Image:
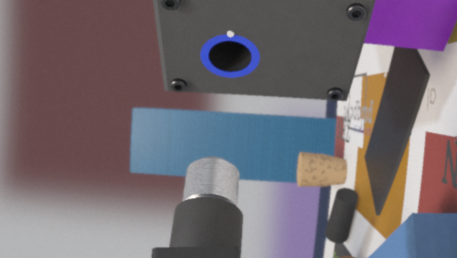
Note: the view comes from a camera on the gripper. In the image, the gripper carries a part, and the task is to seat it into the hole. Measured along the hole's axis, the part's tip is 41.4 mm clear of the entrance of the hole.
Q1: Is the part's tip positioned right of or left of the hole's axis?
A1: Left

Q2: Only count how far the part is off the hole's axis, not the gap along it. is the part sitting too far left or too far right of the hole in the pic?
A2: too far left

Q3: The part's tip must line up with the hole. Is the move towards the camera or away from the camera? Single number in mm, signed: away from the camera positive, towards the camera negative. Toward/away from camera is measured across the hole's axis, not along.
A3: 1

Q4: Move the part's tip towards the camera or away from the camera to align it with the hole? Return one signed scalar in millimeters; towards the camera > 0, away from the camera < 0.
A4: -1

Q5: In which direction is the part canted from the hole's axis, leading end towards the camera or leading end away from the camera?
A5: Away

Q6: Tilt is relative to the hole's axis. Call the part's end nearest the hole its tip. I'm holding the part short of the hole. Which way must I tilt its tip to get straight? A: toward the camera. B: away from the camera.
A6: A

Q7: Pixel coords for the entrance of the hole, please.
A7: x=230, y=56

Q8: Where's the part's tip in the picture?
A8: x=213, y=167

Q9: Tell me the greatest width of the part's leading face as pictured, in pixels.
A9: 36 px

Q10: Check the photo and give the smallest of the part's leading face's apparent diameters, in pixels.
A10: 21 px

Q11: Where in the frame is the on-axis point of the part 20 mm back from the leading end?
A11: x=206, y=238

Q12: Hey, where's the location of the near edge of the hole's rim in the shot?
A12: x=231, y=40

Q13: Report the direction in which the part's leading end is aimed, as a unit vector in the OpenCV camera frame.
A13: [0.11, -0.76, 0.64]

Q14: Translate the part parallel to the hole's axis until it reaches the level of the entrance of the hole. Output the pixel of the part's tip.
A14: x=224, y=53

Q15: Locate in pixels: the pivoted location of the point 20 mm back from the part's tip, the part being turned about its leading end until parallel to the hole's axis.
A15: x=206, y=240
